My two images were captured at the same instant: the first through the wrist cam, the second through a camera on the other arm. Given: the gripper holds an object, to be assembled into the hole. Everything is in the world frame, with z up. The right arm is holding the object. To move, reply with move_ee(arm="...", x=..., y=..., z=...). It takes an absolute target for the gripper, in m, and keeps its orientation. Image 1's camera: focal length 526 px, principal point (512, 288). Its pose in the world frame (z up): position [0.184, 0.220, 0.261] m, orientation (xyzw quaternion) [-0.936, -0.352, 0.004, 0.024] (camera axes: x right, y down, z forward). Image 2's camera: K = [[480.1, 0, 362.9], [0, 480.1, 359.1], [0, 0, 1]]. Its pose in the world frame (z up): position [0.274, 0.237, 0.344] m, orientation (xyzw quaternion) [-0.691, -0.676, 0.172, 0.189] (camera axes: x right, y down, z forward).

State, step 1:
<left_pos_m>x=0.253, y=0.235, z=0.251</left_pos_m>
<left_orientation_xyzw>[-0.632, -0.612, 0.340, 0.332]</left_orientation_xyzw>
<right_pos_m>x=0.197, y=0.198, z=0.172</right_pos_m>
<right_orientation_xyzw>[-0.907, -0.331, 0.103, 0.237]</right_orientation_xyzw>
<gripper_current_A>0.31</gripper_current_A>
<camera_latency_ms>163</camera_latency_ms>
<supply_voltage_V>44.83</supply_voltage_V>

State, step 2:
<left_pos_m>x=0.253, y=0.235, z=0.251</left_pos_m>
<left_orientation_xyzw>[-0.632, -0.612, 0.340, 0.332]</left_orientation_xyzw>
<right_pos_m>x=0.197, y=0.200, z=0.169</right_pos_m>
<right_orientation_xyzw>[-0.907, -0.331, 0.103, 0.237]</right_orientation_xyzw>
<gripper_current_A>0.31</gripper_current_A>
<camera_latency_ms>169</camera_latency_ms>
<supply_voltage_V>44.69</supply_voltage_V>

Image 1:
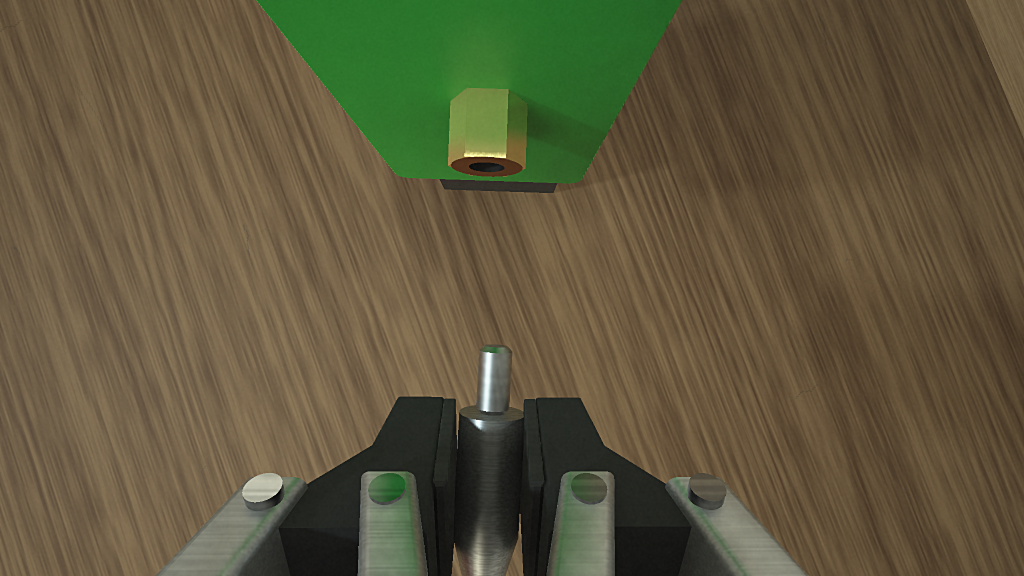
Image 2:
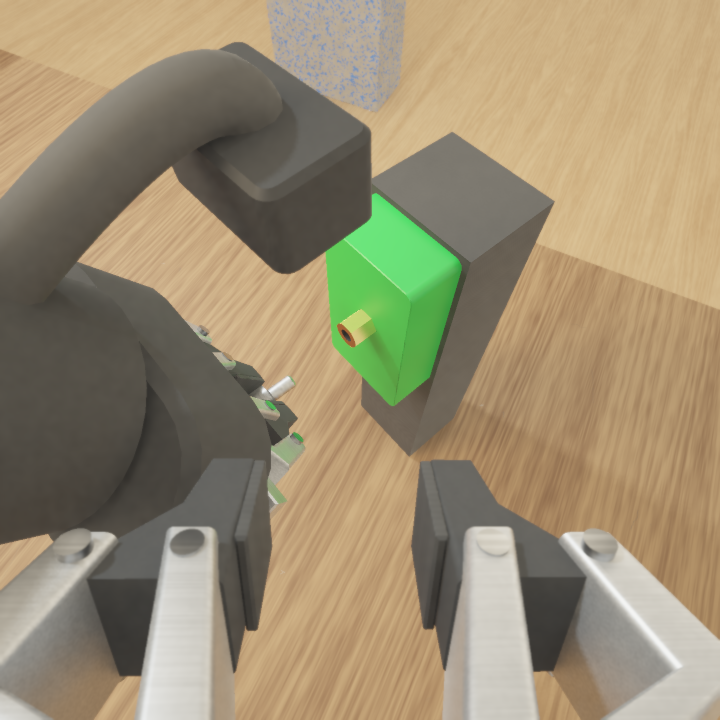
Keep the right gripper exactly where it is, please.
move_ee(arm="right", x=0.197, y=0.200, z=0.169)
